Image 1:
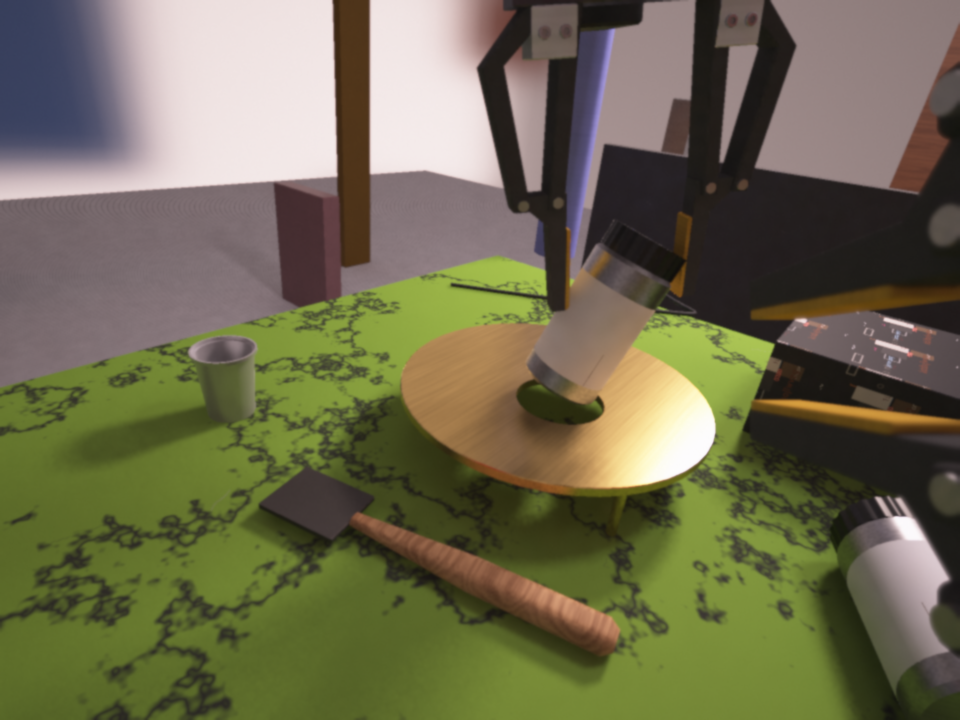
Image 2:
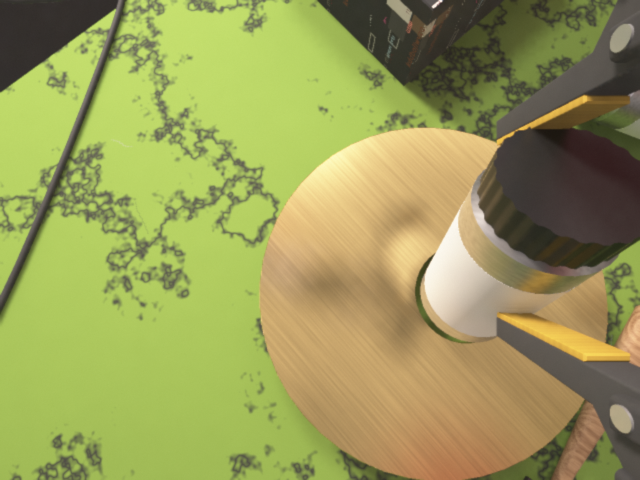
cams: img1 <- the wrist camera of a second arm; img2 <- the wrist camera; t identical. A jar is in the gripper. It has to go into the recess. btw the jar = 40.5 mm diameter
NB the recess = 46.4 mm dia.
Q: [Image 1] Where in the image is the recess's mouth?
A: [560, 399]
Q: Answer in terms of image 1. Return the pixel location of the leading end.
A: [557, 383]
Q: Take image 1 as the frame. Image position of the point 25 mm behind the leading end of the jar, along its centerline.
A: [583, 343]
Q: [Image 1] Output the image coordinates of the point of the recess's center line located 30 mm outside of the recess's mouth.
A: [569, 348]
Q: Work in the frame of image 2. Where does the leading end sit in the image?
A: [464, 298]
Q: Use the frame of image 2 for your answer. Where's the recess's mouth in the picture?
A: [463, 293]
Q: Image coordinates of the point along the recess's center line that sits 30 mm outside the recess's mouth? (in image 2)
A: [493, 295]
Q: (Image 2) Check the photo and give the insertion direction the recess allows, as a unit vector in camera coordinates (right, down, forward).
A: [0.01, 0.16, 0.99]
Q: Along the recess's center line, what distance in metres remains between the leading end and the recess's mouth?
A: 0.0082 m
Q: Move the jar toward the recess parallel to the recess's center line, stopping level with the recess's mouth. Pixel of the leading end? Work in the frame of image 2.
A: [457, 297]
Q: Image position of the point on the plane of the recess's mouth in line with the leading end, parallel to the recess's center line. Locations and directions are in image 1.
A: [555, 396]
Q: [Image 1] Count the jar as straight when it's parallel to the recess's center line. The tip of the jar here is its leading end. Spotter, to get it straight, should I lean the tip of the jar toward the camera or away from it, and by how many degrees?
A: Away from the camera, 9.7°
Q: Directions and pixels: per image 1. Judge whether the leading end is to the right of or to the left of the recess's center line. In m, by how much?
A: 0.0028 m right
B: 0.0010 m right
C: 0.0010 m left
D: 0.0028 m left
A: D
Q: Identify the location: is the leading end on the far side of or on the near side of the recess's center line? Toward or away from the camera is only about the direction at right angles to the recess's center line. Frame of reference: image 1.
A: far side
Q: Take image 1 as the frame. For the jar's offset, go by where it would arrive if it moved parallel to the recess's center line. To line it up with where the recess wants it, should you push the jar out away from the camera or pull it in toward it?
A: Pull in
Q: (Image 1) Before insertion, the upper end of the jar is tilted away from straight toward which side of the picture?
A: Right
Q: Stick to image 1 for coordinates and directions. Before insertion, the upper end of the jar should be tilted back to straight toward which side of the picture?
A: Left
